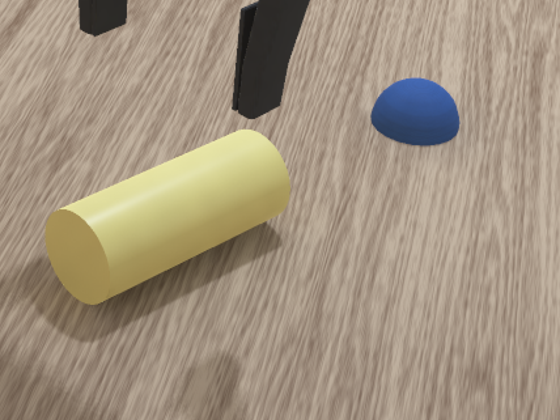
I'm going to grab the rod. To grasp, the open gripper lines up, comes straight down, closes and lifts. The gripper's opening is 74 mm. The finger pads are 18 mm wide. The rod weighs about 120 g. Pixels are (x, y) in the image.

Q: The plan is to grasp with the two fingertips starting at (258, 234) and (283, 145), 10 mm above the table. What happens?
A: A finger hits the rod on the way in.
